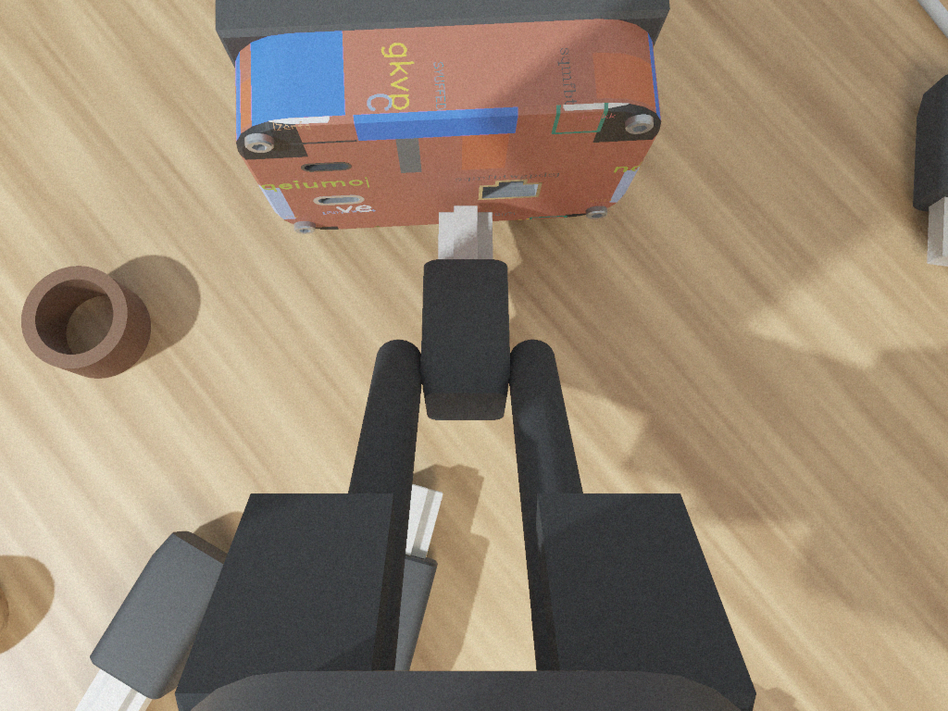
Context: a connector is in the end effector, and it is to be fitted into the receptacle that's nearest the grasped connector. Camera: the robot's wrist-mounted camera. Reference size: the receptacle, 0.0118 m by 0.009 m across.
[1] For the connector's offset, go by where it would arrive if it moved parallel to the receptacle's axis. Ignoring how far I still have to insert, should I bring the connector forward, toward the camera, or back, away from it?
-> I should bring it forward.
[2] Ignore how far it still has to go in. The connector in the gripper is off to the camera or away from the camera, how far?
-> Away from the camera, 5.2 mm.
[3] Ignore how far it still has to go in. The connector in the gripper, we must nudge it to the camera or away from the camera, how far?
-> To the camera, 5.2 mm.
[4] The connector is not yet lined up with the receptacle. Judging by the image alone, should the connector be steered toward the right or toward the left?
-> Toward the right
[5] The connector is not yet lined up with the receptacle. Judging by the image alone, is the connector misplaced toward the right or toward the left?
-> Toward the left
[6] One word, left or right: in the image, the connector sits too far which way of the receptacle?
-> left
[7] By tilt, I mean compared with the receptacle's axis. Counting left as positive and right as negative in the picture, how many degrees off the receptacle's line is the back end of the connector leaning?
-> 2°
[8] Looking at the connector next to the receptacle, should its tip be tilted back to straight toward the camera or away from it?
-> Its tip should be tilted back toward the camera.
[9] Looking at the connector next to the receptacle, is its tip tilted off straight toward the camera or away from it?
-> Its tip is tilted off away from the camera.
